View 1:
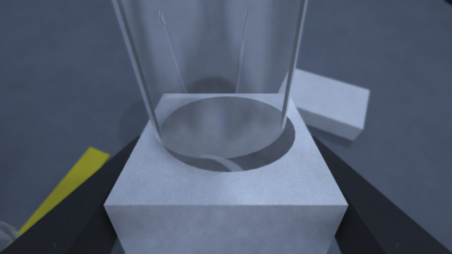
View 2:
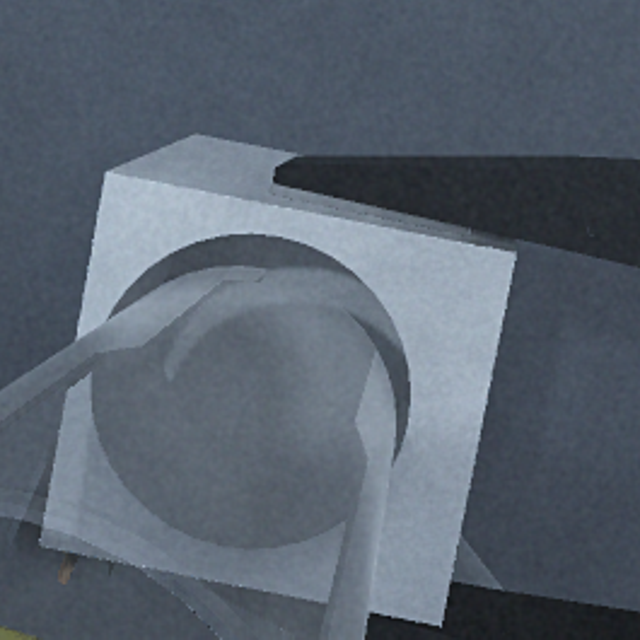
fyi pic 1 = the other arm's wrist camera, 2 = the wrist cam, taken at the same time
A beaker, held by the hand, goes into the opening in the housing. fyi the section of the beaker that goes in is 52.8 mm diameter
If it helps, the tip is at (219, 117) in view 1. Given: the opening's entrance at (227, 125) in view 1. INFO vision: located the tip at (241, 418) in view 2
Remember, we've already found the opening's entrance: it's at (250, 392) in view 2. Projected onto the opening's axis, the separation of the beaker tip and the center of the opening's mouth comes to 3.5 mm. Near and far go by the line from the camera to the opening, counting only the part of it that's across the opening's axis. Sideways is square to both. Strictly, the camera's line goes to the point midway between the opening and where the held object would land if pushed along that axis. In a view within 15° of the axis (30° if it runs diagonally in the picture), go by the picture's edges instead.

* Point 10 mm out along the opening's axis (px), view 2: (236, 414)
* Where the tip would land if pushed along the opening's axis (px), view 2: (245, 411)
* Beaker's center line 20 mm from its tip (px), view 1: (216, 70)
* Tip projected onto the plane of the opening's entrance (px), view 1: (219, 124)

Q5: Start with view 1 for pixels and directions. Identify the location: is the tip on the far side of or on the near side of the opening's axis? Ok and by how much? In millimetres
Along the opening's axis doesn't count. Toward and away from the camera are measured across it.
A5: 0 mm

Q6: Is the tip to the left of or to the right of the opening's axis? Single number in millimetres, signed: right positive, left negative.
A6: -3

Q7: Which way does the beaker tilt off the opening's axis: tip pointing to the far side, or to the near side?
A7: Near side

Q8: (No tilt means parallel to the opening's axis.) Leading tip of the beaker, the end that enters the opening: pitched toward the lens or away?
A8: Toward the lens
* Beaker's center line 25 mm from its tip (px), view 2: (194, 490)
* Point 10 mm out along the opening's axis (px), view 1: (227, 104)
